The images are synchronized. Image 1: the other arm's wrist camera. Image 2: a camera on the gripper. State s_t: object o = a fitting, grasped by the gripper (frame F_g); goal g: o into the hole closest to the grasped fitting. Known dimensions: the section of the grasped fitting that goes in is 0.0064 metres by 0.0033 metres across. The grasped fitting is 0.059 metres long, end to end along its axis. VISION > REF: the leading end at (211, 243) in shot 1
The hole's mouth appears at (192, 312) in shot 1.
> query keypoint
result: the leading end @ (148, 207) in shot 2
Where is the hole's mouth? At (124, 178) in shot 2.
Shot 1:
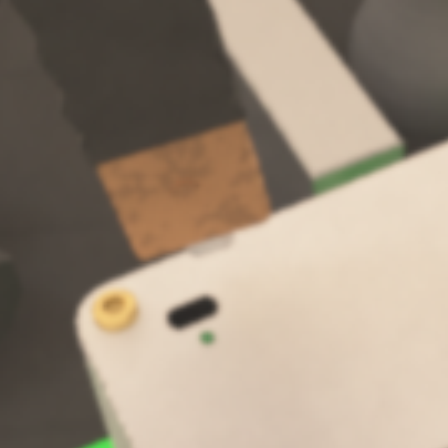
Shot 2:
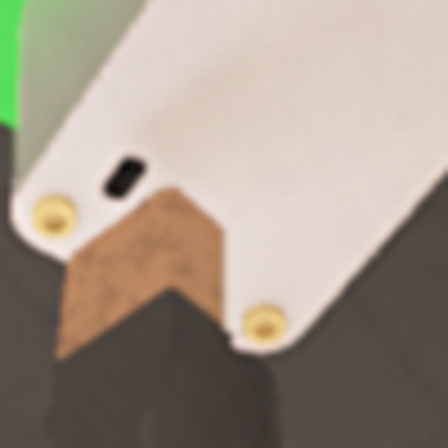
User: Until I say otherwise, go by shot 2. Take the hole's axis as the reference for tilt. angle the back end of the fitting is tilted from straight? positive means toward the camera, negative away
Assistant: -6°
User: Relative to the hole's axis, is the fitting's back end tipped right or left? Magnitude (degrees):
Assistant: left, 5 degrees
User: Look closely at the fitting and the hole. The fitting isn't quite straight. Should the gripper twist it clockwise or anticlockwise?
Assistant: anticlockwise
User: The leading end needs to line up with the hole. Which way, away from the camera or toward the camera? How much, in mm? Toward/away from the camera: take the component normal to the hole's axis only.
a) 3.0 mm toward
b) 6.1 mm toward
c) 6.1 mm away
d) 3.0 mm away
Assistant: d
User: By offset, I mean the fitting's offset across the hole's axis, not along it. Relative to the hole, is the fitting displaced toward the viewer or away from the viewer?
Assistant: Toward the viewer
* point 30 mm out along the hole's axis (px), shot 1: (159, 148)
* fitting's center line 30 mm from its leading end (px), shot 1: (145, 75)
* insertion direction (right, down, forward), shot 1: [0.10, 0.66, 0.74]
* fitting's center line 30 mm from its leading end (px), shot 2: (139, 392)
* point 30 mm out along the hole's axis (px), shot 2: (132, 325)
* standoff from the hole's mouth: 11.6 mm
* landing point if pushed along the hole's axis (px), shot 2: (144, 155)
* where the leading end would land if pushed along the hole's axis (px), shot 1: (222, 302)
